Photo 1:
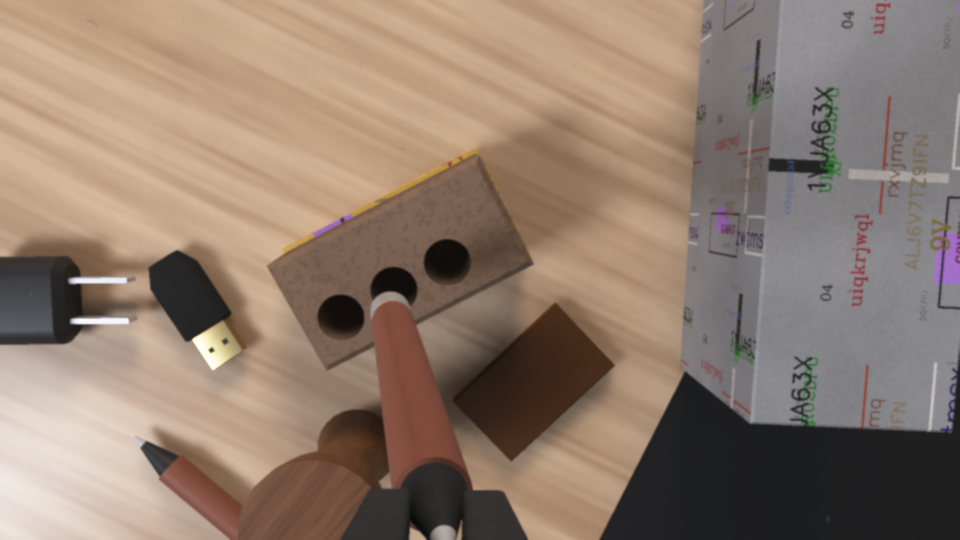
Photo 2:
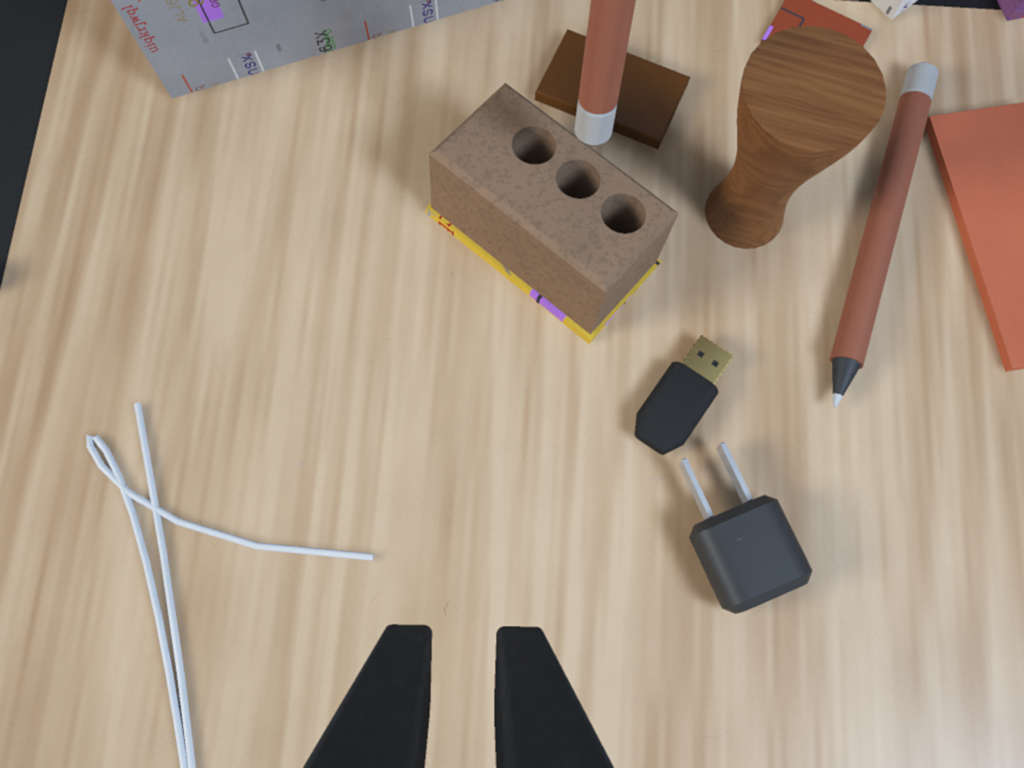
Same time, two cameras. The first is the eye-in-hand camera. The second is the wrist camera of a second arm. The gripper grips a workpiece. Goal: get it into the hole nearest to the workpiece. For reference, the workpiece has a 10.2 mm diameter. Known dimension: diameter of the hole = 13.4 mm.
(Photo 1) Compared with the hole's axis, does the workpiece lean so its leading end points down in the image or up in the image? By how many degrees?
0°

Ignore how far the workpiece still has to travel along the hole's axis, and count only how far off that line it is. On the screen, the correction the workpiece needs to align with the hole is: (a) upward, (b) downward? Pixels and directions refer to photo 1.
(a) upward

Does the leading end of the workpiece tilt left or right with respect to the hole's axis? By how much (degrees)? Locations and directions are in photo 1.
Left, 7°

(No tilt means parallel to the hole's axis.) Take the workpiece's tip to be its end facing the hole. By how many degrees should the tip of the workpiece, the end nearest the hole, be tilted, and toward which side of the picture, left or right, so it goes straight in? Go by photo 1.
7° to the right

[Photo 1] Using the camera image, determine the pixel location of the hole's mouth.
(394, 289)

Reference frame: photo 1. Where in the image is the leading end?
(390, 310)

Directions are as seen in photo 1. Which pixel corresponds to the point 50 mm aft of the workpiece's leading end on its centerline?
(402, 363)

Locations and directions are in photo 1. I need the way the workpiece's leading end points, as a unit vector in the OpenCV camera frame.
[-0.16, -0.16, 0.97]

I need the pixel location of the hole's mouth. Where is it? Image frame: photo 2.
(578, 179)

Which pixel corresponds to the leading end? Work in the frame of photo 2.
(592, 132)

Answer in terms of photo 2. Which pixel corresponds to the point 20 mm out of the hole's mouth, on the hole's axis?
(587, 139)

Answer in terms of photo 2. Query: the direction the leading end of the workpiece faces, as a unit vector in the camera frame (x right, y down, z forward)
[-0.03, 0.44, 0.90]

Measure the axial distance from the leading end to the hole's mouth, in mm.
21.9 mm

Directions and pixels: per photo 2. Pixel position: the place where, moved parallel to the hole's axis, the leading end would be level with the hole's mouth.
(581, 176)

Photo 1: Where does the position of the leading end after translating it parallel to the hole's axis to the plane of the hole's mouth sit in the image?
(395, 294)

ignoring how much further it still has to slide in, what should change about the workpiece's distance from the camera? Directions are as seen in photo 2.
make it closer

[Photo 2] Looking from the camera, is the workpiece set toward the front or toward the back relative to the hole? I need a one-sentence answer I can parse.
It is set toward the back.
